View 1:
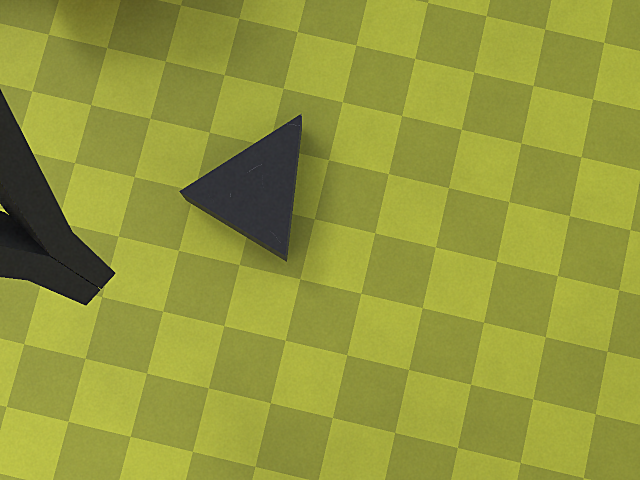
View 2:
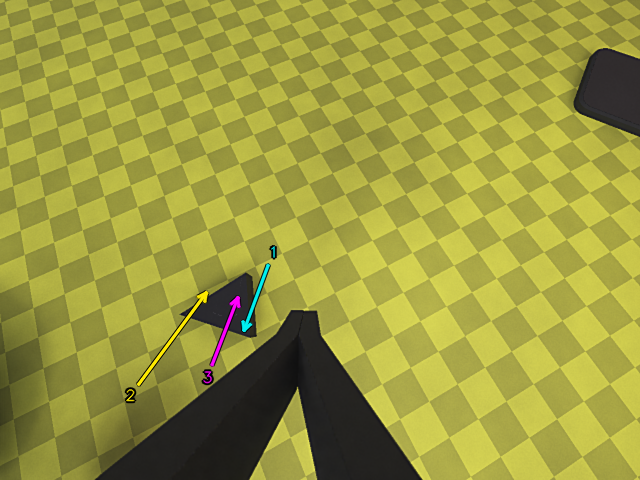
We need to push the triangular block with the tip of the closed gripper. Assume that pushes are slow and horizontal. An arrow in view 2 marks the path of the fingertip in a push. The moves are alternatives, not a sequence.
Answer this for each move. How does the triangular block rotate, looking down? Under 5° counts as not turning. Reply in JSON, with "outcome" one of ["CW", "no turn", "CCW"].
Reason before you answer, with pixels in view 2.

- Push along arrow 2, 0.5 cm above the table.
Center of mass: (229, 308)
Path: (138, 384) to (206, 292)
Looking along the push, its line passes 2.0 cm left of the center of mass.
Pushing on the left turns it clockwise.
Answer: {"outcome": "CW"}

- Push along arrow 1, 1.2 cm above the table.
Center of mass: (229, 308)
Path: (268, 265) to (244, 330)
Looking along the push, its line passes 1.5 cm left of the center of mass.
Pushing on the left turns it clockwise.
Answer: {"outcome": "CW"}
